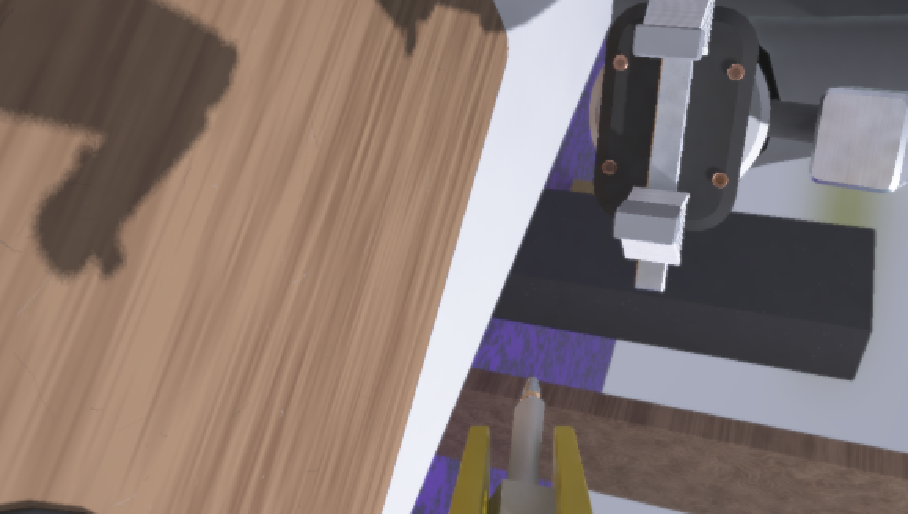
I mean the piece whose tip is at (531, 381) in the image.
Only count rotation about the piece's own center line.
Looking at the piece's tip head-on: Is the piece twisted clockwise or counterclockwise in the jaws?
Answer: counterclockwise

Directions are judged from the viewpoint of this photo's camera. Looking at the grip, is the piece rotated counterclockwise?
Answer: no

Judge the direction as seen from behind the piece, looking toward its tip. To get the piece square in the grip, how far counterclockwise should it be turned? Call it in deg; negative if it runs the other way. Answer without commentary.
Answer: +14
